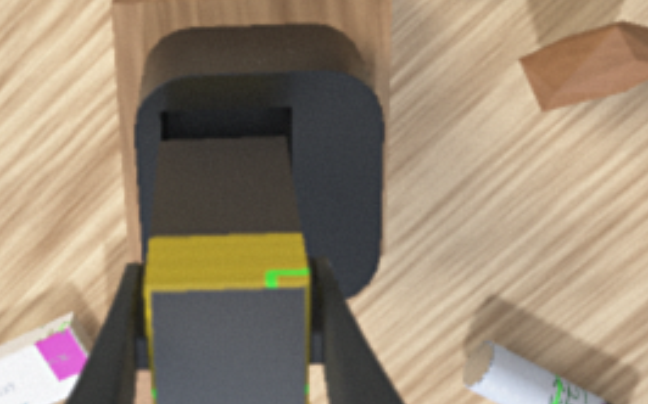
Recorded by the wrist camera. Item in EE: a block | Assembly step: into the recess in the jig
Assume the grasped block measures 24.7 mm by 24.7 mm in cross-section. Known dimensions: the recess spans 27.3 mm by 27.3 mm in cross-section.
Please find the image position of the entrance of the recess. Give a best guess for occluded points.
[227, 170]
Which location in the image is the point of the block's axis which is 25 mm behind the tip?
[226, 251]
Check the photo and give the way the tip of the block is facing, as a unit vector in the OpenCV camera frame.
[0.00, -0.39, 0.92]
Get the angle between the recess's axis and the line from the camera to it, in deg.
23°
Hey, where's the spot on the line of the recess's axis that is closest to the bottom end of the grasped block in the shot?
[228, 195]
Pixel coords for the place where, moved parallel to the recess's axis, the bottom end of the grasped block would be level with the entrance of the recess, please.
[223, 169]
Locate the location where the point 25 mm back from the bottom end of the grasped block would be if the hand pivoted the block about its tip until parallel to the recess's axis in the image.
[226, 251]
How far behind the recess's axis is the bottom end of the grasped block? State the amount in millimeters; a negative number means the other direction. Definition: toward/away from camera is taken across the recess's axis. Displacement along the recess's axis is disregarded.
-0.2
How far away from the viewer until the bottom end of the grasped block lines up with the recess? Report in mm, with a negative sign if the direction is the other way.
0.2
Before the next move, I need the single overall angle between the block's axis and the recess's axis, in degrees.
0°
